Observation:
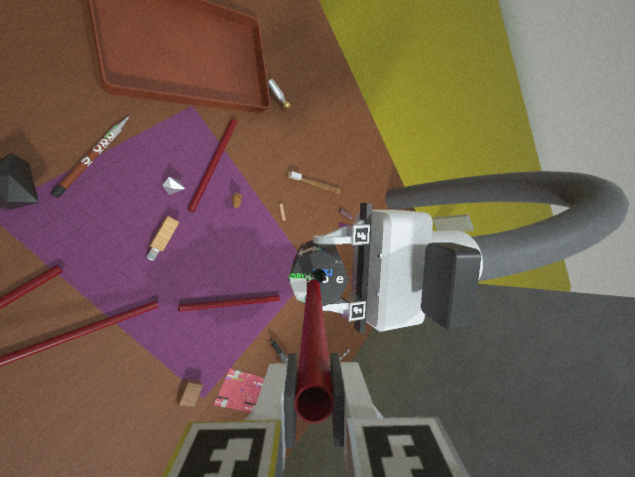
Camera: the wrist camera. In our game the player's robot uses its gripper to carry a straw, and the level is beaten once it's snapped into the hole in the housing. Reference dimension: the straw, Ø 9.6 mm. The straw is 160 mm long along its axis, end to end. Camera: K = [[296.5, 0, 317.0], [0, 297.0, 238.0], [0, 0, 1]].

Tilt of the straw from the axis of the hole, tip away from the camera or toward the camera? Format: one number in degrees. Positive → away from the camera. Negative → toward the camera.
7.8

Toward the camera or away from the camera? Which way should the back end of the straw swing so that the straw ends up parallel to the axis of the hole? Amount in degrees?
away, 7.8 degrees

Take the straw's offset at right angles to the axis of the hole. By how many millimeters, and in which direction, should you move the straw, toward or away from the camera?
7 mm toward the camera
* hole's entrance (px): (318, 275)
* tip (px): (313, 285)
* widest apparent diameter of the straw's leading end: 12 px
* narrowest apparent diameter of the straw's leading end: 12 px
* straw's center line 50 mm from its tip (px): (313, 300)
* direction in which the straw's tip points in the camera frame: [-0.01, -0.02, 1.00]
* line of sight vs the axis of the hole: 16.1 degrees

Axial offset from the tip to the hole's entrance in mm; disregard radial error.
Hard to tell from this far: roughly 0 to 18 mm. A closer look would settle it.
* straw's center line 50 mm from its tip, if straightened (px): (313, 311)
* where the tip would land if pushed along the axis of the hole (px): (313, 284)
